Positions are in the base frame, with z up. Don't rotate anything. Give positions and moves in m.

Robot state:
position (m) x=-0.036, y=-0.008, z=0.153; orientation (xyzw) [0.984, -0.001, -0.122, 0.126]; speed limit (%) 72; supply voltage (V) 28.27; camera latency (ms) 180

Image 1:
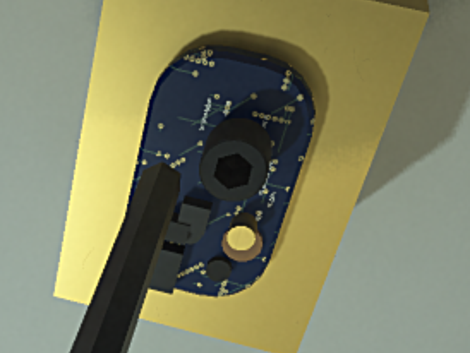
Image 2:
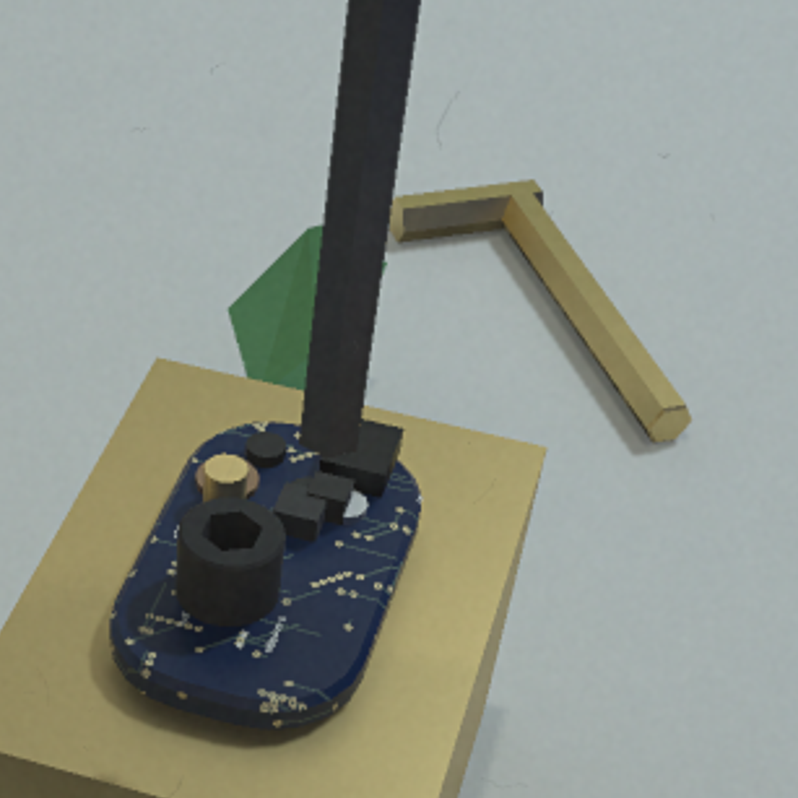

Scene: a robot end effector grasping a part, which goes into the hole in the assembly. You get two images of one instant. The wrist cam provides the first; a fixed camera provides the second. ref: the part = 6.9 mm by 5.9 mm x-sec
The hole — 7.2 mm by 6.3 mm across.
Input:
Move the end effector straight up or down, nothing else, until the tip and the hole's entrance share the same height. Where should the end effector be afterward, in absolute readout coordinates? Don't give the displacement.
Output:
x=-0.036, y=-0.008, z=0.133
